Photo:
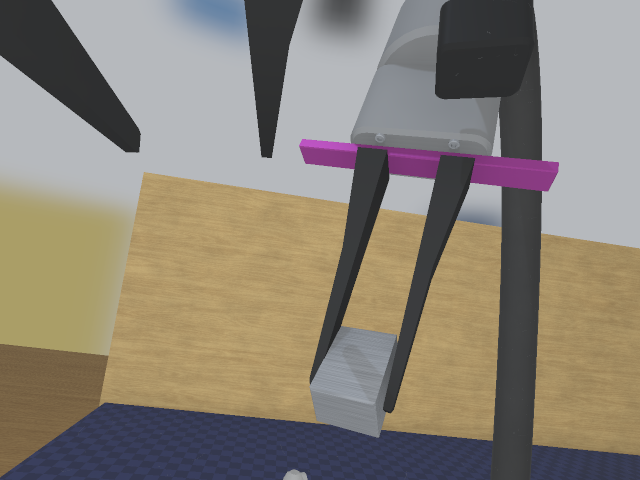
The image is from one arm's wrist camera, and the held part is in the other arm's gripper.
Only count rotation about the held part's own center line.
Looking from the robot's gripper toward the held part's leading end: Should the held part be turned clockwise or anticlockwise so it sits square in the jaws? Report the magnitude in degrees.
Anticlockwise, 8°
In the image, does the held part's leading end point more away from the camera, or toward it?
Toward
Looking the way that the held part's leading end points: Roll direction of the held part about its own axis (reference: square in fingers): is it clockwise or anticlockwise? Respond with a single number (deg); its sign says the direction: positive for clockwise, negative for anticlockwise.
8
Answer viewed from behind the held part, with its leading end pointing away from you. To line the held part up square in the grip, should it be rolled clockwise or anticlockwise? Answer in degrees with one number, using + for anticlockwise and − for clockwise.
8
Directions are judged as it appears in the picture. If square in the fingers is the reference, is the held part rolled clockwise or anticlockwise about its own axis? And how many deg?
Anticlockwise, 8°
